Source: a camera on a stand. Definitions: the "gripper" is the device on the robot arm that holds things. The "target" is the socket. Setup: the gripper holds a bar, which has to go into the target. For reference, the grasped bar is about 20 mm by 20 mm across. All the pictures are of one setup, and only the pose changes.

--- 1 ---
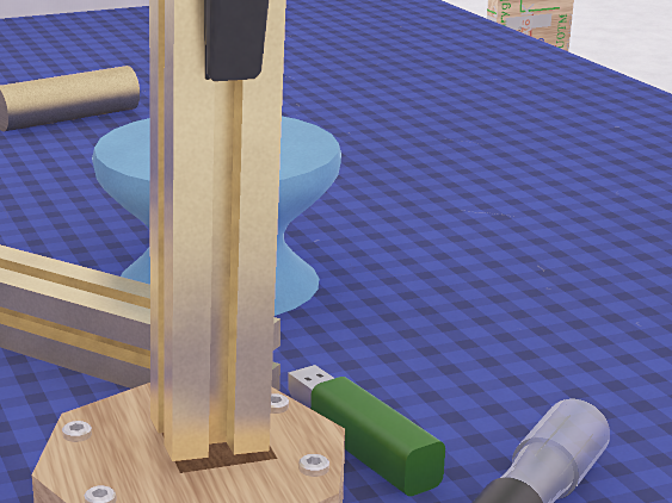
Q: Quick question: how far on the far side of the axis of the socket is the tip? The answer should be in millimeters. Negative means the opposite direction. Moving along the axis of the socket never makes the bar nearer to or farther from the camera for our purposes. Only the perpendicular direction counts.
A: -1.6
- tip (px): (208, 433)
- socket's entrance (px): (216, 441)
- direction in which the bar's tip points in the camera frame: [-0.02, 0.92, 0.40]
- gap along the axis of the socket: 2.7 mm

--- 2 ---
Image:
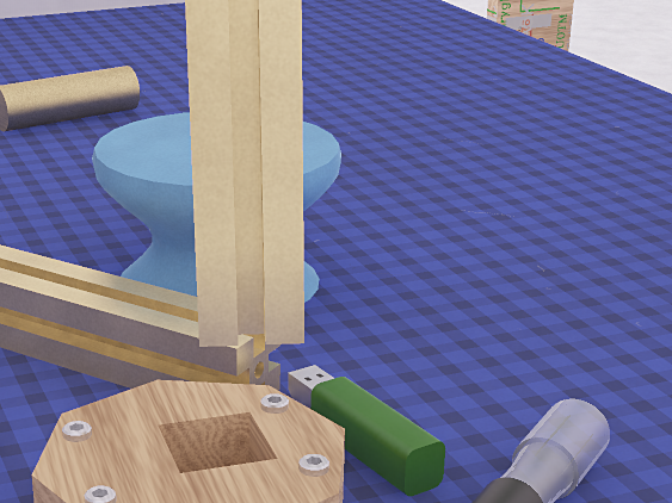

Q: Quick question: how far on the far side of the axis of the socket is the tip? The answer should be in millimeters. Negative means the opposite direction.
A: -2.0
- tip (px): (250, 326)
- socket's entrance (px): (216, 441)
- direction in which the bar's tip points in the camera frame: [0.03, 0.92, 0.39]
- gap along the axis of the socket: 27.4 mm

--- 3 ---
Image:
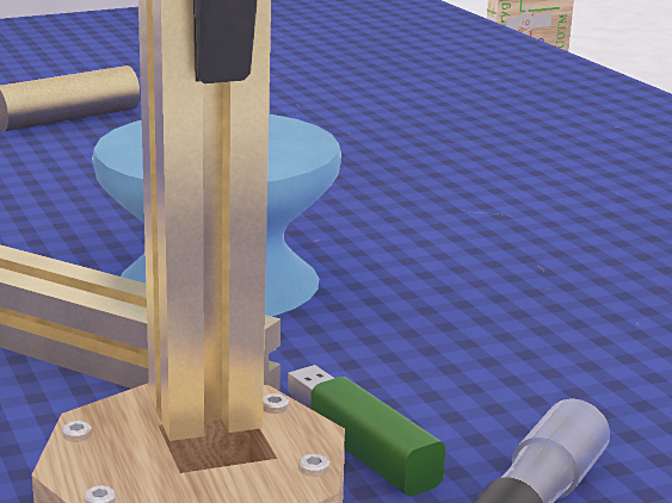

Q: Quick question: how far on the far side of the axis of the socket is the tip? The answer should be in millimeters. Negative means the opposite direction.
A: +11.0
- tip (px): (204, 410)
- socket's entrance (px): (216, 441)
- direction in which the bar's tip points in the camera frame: [0.00, 0.88, 0.48]
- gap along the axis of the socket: 1.3 mm

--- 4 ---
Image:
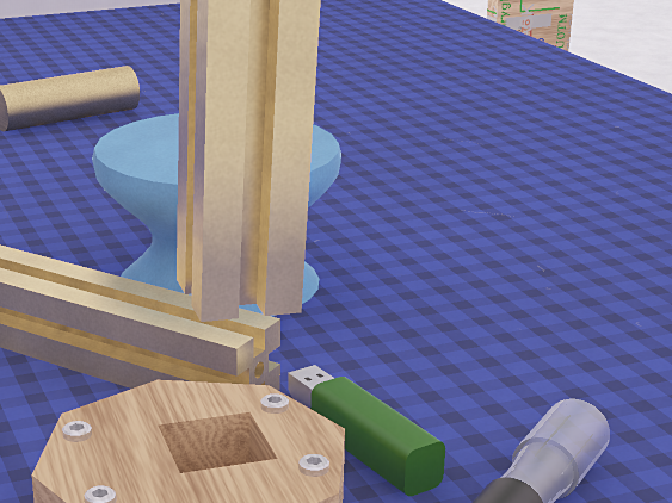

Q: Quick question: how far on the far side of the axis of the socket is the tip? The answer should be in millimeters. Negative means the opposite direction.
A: +1.2
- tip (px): (237, 295)
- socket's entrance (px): (216, 441)
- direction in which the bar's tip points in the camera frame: [-0.03, 0.89, 0.46]
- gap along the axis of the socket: 32.5 mm

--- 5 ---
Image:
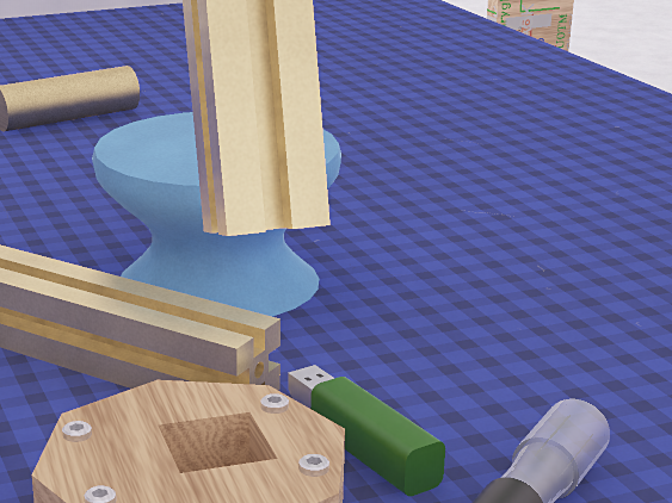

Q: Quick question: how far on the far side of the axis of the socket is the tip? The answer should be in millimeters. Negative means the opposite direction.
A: +3.1
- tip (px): (265, 228)
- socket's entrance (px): (216, 441)
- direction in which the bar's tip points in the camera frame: [0.09, 0.98, 0.16]
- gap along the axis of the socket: 45.9 mm

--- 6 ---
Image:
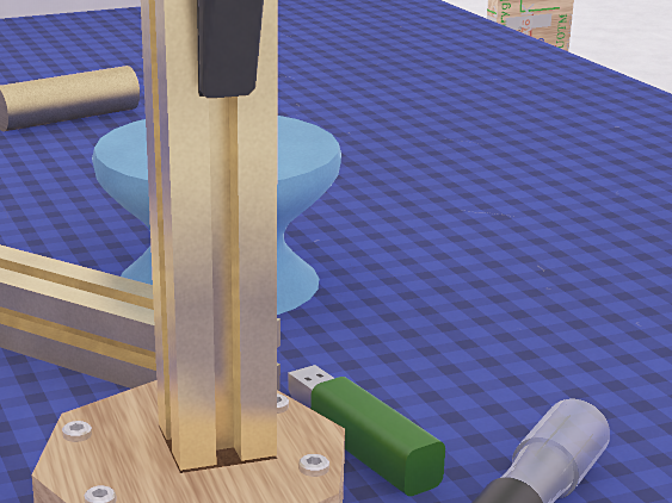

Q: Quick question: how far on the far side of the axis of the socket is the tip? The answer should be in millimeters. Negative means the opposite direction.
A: 0.0
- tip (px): (216, 438)
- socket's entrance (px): (216, 441)
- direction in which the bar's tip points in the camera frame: [0.02, 0.89, 0.45]
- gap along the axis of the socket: 0.6 mm

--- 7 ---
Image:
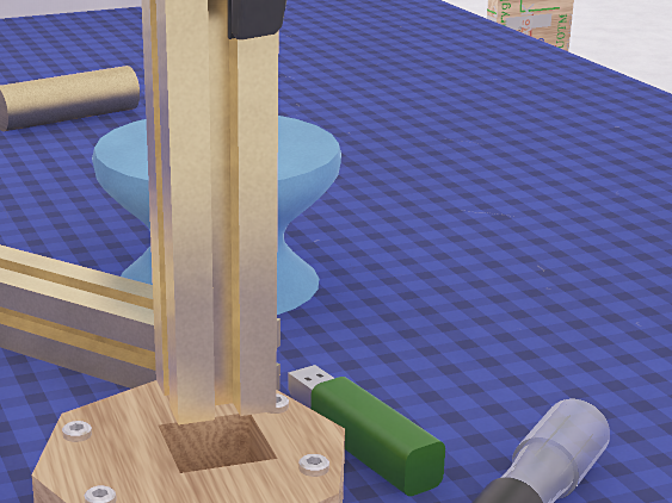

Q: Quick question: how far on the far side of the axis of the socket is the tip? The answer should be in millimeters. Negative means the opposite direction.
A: 0.0
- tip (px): (214, 395)
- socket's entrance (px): (216, 441)
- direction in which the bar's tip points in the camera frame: [0.01, 0.89, 0.45]
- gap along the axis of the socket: 11.0 mm

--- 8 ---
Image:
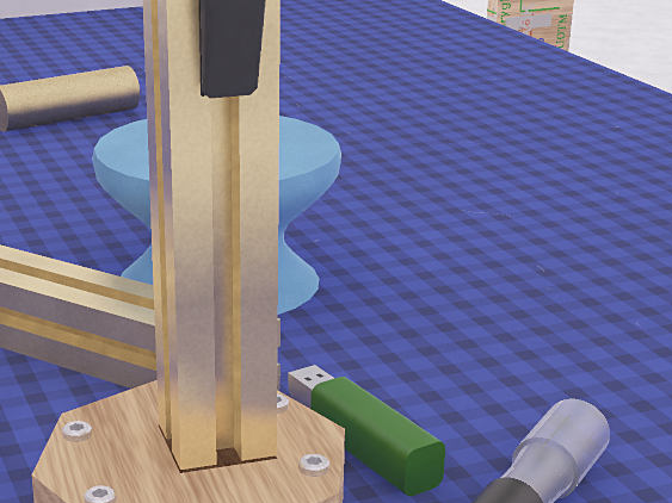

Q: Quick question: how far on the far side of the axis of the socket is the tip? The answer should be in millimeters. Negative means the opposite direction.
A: 0.0
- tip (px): (216, 438)
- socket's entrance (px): (216, 441)
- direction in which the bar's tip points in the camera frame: [0.01, 0.89, 0.45]
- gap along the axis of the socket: 0.7 mm
